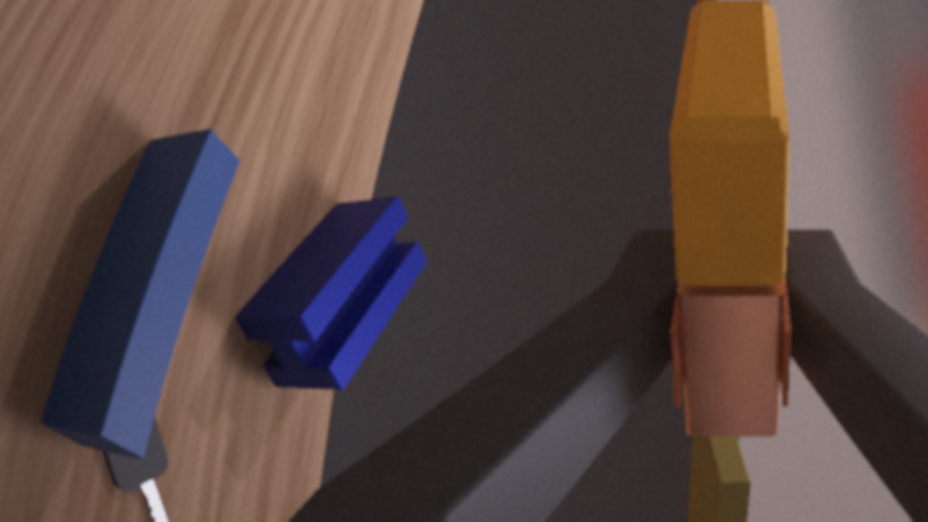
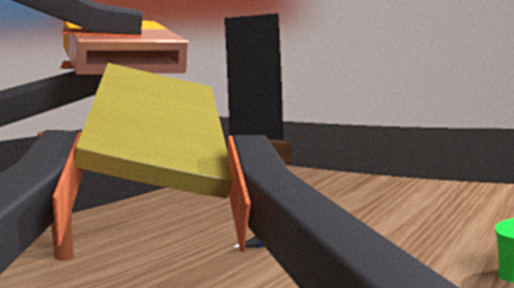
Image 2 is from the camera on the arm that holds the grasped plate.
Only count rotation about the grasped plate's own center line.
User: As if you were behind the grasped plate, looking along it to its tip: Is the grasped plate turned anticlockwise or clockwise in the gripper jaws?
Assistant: clockwise
